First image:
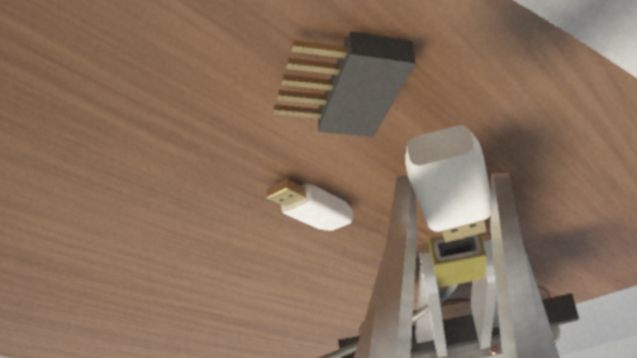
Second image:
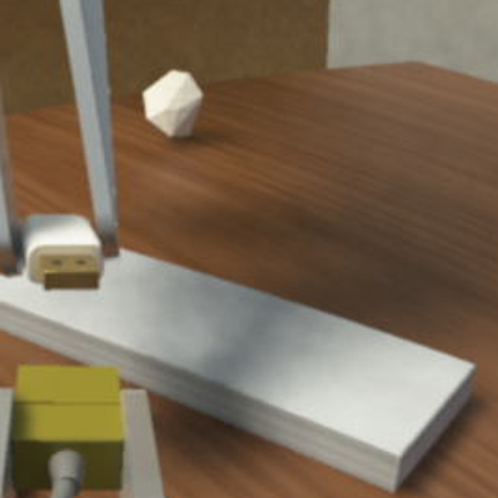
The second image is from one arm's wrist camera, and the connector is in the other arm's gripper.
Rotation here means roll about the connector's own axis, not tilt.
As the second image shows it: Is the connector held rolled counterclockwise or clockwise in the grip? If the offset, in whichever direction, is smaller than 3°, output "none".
clockwise
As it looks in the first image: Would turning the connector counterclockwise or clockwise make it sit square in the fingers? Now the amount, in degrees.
clockwise, 11°
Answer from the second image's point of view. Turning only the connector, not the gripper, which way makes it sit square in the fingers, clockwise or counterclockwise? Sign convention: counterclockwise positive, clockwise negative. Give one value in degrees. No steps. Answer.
11
